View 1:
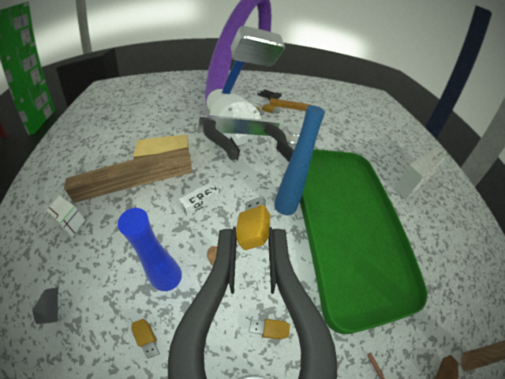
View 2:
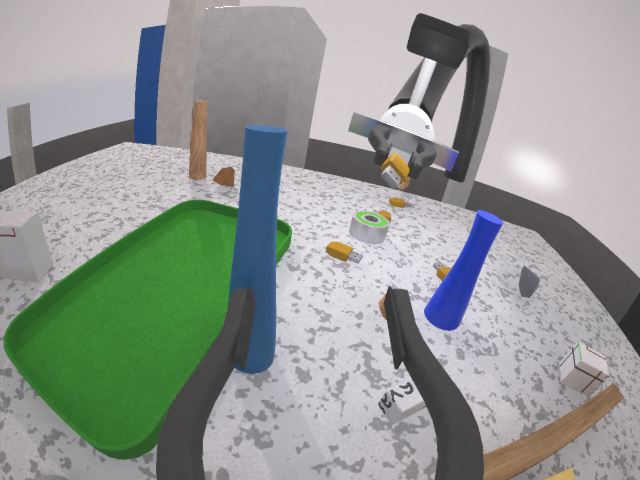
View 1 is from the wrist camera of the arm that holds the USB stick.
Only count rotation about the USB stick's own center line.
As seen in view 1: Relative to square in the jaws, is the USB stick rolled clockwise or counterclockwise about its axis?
counterclockwise
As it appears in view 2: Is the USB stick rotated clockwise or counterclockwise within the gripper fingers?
clockwise
